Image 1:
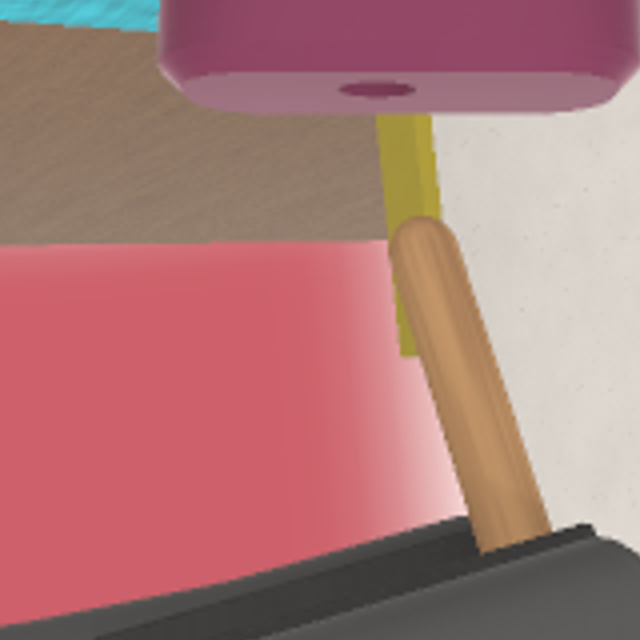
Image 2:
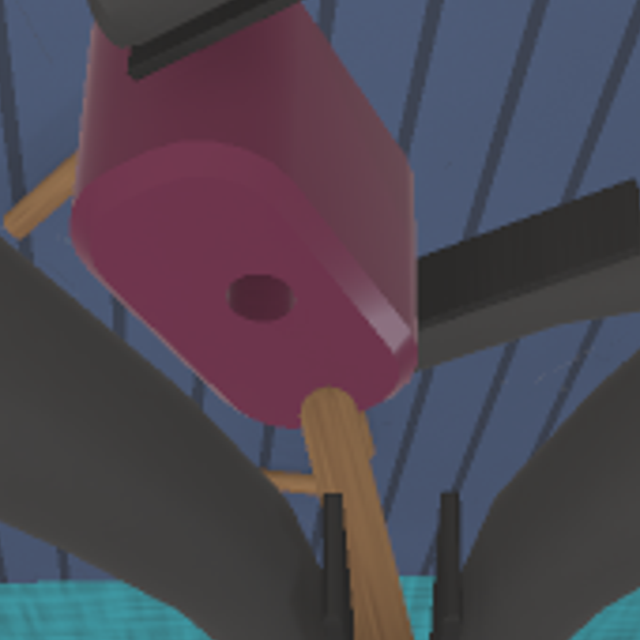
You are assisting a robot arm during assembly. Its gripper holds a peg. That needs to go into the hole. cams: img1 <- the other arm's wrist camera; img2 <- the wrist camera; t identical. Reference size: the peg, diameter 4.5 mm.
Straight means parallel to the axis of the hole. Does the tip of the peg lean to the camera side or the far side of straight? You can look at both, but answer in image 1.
It leans to the far side, by 6°.
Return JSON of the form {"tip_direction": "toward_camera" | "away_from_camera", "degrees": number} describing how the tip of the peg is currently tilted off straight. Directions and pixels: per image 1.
{"tip_direction": "away_from_camera", "degrees": 6}
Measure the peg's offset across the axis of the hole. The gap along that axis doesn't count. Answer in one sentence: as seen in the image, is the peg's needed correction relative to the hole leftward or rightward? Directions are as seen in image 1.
Its needed correction is leftward.
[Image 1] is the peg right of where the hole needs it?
yes
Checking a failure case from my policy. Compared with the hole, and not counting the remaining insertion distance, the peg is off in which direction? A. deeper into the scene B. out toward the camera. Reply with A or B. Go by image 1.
B
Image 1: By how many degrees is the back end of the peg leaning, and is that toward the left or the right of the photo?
17°, toward the right.
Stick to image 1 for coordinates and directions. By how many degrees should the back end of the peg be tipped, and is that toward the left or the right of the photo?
17°, toward the left.
